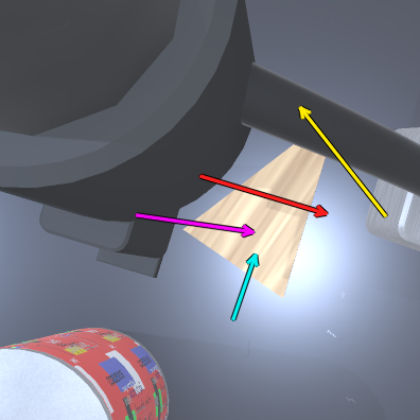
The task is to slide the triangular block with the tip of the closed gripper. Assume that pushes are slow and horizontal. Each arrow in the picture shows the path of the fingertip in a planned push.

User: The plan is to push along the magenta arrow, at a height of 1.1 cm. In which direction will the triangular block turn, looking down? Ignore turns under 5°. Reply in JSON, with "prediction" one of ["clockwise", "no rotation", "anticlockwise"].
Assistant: {"prediction": "anticlockwise"}

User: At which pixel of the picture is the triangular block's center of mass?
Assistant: (270, 215)

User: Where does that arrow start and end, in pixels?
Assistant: From (137, 215) to (252, 232)
